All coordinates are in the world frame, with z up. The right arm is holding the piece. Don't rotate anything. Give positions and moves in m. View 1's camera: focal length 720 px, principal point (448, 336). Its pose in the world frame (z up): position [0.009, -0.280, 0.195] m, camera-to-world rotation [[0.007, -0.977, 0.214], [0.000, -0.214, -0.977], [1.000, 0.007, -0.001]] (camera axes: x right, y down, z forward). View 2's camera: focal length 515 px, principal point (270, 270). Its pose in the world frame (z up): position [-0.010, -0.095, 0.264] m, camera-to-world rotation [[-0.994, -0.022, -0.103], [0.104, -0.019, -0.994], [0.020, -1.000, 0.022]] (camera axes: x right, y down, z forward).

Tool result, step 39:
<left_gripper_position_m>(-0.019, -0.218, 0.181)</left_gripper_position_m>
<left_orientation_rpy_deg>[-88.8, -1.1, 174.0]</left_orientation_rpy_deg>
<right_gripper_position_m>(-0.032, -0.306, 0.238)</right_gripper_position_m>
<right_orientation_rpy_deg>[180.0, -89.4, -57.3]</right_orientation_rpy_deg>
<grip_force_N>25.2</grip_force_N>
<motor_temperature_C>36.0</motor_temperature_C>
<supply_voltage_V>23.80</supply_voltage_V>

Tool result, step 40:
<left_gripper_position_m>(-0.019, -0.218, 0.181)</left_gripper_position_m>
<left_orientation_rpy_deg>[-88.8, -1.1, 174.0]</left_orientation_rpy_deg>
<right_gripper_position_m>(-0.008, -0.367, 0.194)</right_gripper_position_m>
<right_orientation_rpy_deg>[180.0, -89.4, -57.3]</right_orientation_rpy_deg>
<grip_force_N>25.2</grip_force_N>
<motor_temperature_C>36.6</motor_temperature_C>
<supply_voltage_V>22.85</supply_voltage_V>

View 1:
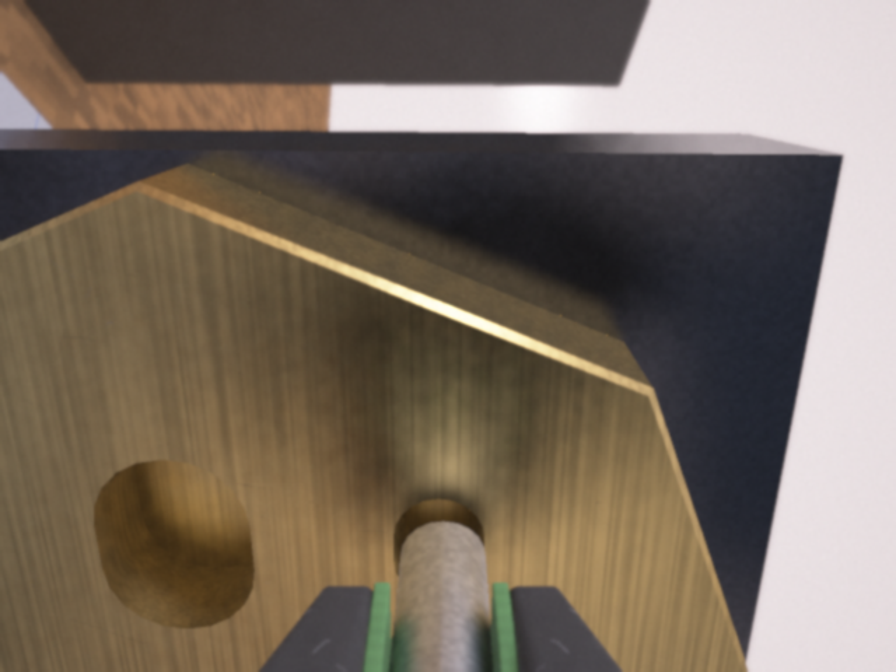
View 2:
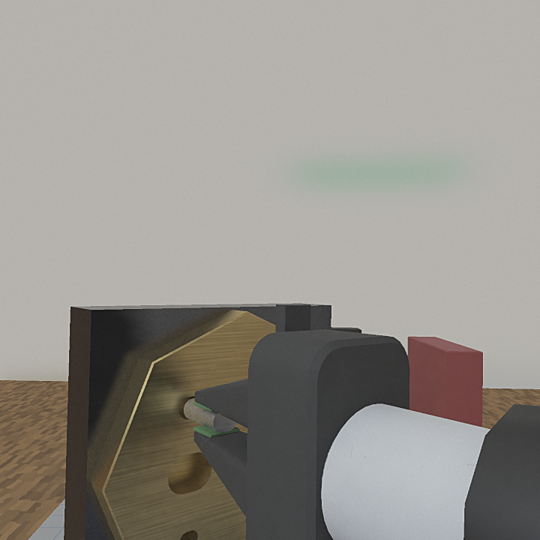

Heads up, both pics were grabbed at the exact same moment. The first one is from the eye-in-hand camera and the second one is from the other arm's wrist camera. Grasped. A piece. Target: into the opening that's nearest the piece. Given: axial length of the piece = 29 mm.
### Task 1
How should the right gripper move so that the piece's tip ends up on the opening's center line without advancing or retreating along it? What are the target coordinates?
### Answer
(-0.008, -0.367, 0.193)
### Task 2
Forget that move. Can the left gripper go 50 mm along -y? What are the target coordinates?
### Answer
(-0.019, -0.268, 0.181)
